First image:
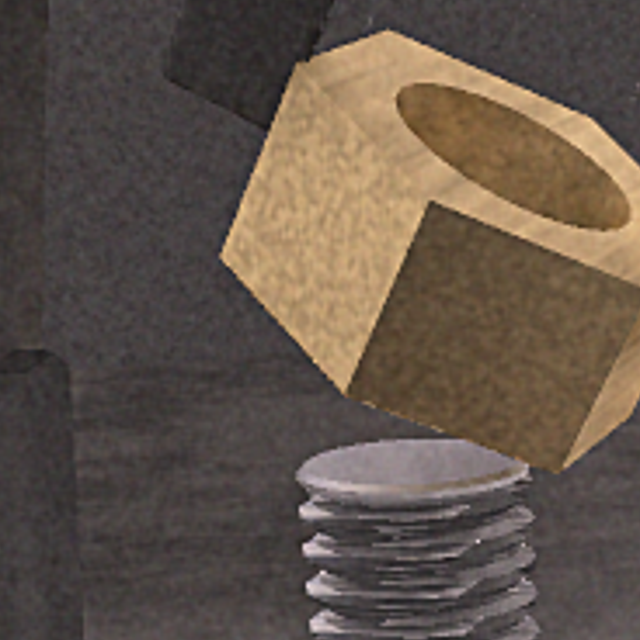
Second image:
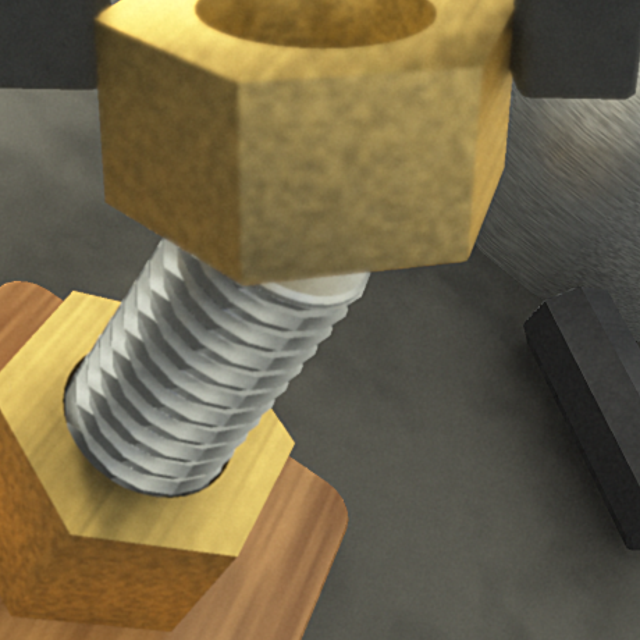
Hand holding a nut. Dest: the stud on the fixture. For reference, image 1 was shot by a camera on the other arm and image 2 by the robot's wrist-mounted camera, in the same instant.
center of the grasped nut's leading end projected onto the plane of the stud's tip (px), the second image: [269, 248]
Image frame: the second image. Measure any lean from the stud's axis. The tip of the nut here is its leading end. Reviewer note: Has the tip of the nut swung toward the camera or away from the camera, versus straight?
The tip has swung 3° toward the camera.
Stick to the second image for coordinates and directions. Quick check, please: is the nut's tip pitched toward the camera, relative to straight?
Yes
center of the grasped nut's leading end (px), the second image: [313, 186]
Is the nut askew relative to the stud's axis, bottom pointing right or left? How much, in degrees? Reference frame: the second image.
31 degrees right
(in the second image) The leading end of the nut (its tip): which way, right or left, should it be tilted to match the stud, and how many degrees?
Left, 31°
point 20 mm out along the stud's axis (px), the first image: [394, 205]
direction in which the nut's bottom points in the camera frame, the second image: [-0.04, 0.91, 0.42]
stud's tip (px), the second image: [289, 223]
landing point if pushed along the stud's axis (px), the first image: [438, 448]
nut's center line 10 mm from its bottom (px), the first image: [479, 234]
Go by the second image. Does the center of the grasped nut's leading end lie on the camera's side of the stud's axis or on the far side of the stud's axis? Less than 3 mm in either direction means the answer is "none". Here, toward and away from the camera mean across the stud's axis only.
camera's side
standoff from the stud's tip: 8.7 mm
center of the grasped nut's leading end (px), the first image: [430, 342]
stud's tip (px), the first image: [413, 461]
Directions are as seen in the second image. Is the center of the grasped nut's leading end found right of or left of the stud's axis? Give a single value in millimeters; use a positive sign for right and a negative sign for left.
-0.2
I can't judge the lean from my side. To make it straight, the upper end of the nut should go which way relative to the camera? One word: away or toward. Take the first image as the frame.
away
